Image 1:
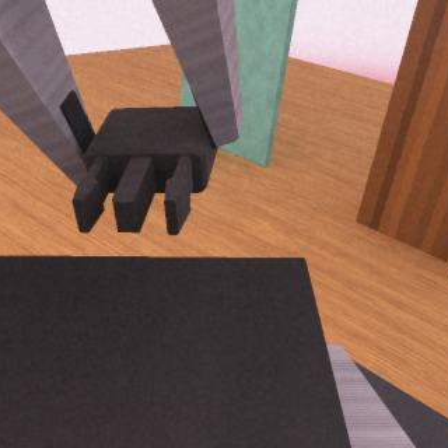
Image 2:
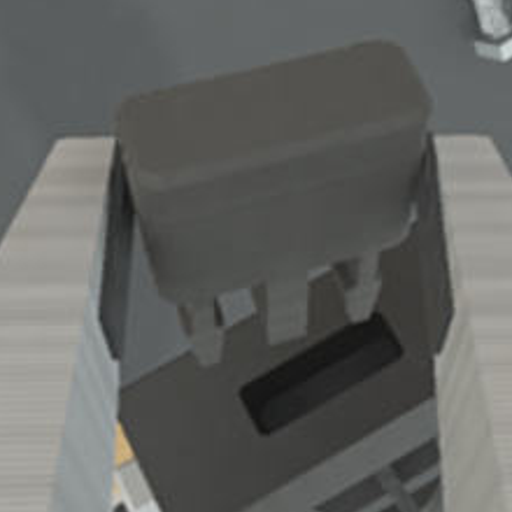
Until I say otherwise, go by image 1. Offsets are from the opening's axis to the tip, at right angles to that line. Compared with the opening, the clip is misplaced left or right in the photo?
Left
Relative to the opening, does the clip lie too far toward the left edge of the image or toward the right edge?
It lies too far toward the left edge.
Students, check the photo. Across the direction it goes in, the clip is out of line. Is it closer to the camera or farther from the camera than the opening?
Farther
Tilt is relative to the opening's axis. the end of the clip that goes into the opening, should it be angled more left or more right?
right
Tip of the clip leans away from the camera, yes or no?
No
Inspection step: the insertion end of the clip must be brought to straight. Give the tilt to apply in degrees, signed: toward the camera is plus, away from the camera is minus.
-7.4°
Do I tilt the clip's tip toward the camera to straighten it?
No.
